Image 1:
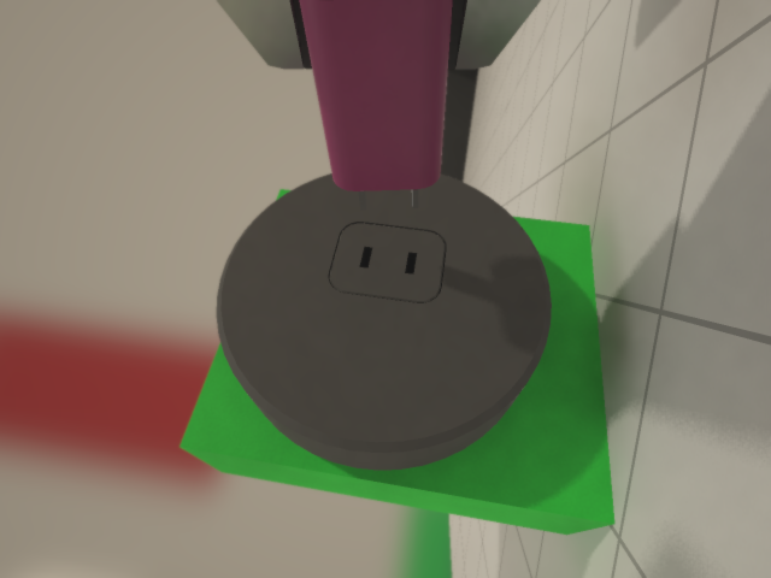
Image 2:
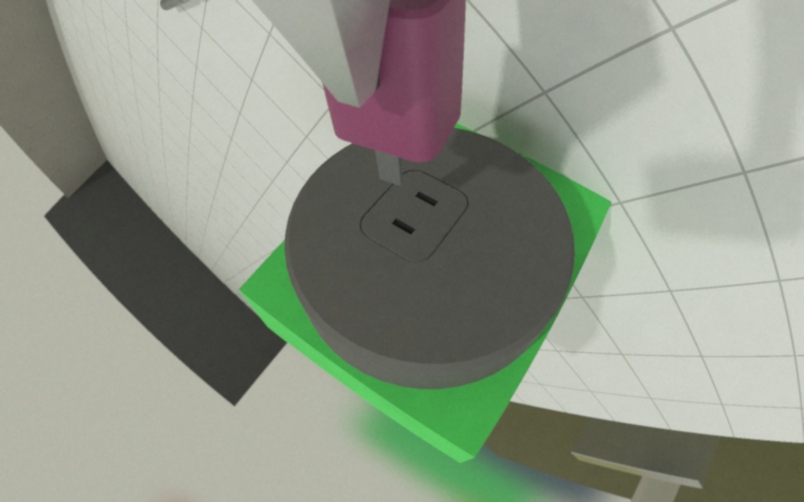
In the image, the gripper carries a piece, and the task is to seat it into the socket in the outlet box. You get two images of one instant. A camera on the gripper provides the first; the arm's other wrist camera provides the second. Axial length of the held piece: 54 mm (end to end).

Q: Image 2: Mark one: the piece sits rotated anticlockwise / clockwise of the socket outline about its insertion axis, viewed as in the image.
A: anticlockwise

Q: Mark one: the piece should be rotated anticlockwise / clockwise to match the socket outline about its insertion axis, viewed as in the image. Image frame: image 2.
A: clockwise

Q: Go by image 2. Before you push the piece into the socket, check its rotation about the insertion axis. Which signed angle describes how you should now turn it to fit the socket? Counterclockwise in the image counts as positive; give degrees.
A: -9°

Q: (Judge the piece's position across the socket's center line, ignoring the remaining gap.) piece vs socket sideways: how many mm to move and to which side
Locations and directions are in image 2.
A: 3.9 mm, right

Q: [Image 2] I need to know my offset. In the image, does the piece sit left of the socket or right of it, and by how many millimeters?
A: Left of it, 3.9 mm

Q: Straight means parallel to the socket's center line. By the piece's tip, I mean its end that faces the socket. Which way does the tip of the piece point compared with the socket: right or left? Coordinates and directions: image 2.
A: Right

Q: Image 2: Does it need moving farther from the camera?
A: No.

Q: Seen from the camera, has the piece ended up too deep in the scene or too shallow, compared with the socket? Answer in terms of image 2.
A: Too deep

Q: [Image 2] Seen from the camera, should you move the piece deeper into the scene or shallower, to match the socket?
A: Shallower
